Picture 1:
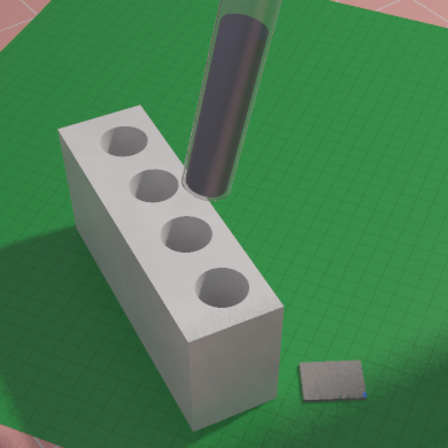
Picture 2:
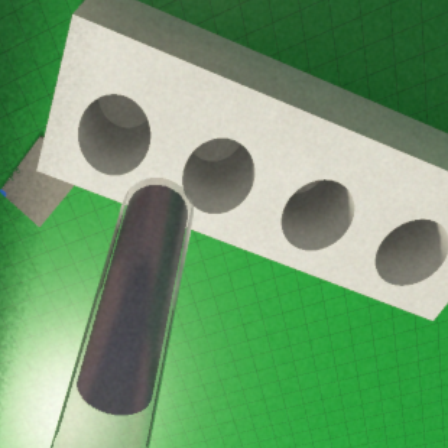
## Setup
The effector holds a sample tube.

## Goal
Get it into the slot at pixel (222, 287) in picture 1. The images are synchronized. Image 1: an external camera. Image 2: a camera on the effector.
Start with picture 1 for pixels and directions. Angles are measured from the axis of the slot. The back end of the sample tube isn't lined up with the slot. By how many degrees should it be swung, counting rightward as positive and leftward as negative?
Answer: -13°
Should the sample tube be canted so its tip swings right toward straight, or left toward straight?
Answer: Right
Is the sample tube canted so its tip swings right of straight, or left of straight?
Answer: Left
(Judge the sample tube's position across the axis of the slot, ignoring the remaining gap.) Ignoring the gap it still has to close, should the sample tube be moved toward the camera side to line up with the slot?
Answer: Yes
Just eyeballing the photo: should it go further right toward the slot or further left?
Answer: It should go further right.
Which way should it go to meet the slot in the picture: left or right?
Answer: Right
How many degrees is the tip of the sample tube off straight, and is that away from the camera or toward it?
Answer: 5°, toward the camera
